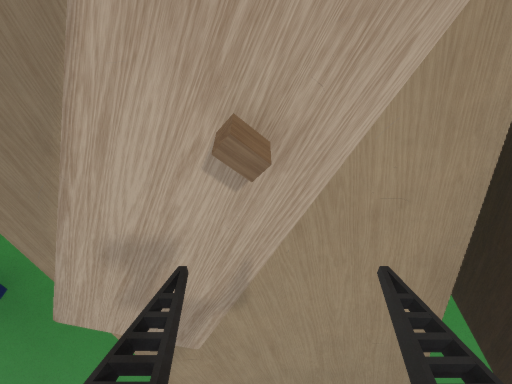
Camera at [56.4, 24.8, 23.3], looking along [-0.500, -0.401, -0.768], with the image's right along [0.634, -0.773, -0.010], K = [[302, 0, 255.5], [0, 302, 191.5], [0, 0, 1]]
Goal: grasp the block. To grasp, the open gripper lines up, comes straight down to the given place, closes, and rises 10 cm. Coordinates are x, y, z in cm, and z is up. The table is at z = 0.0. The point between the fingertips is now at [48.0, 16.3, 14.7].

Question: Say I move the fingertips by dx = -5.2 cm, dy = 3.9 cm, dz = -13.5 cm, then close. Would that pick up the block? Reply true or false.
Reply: false

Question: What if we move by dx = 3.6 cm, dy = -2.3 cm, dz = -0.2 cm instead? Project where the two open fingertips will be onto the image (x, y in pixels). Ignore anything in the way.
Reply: [274, 248] and [476, 248]

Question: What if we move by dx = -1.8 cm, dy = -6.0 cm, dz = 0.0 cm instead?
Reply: [260, 324] and [415, 324]
